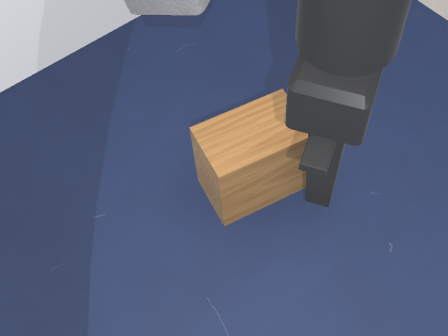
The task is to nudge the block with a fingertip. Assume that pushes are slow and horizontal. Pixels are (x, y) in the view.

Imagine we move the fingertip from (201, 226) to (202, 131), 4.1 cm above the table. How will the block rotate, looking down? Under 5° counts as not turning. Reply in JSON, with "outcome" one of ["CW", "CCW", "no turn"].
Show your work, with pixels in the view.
In the view, it goes mostly up.
The center of mass is at (252, 158). Projected to the push's height, it's at (252, 149).
The push's line passes left of the center of mass.
Pushing up, left of the center of mass, turns it clockwise.
Answer: {"outcome": "CW"}
